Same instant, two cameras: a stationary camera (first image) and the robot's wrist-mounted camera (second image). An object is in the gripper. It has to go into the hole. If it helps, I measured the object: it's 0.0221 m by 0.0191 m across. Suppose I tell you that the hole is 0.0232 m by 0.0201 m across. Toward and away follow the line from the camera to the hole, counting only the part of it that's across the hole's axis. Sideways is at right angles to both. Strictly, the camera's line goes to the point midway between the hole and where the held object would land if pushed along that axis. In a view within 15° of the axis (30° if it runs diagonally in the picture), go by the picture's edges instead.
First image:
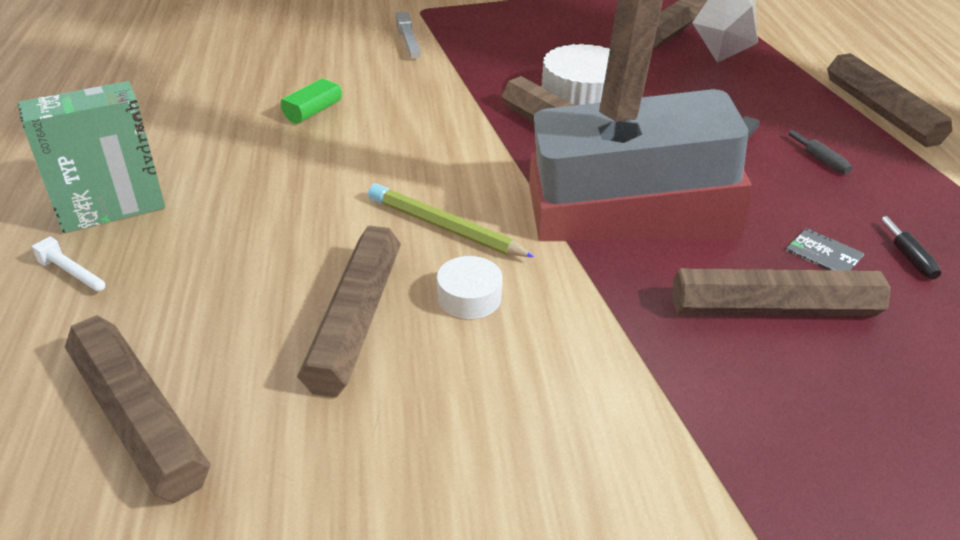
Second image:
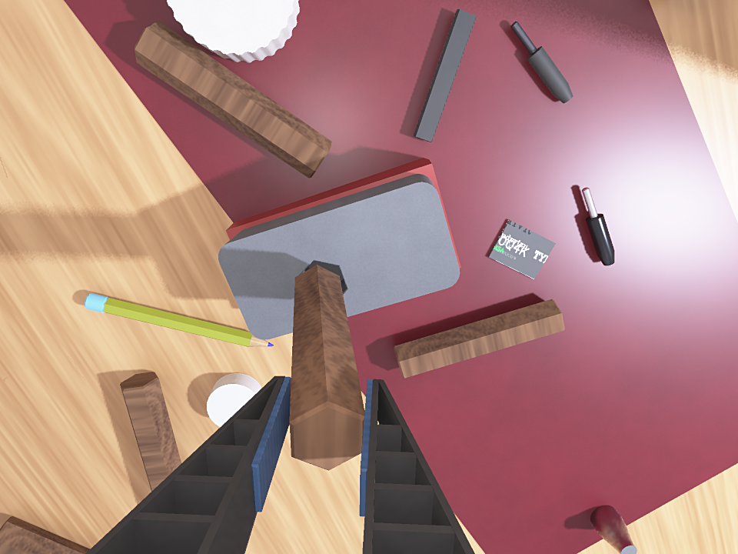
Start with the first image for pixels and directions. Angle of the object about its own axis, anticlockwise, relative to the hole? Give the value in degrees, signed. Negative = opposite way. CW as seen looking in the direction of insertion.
-19

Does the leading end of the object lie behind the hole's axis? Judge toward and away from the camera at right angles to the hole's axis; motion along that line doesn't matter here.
yes

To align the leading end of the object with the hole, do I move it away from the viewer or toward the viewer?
toward

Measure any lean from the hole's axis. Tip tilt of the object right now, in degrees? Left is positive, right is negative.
+9°

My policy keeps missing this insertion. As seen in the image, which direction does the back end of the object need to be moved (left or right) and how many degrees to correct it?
Left, 9 degrees

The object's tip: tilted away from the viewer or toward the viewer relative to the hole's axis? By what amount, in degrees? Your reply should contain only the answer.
4 degrees away

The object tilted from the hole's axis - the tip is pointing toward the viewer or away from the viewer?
away

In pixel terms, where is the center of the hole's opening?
(619, 130)

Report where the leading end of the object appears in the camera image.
(619, 110)

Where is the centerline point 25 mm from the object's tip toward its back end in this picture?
(627, 67)

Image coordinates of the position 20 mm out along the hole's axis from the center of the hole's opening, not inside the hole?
(619, 95)

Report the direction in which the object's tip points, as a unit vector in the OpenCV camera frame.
[-0.04, 0.70, 0.71]

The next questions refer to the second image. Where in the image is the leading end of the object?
(317, 287)

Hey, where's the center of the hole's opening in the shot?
(322, 283)

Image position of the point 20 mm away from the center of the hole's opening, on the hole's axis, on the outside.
(315, 300)

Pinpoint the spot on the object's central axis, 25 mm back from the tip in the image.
(319, 312)

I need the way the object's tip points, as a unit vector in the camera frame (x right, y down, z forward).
[-0.13, -0.37, 0.92]

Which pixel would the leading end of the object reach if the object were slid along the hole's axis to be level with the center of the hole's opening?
(320, 279)

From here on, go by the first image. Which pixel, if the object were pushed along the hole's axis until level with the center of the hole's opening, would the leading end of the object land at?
(619, 128)
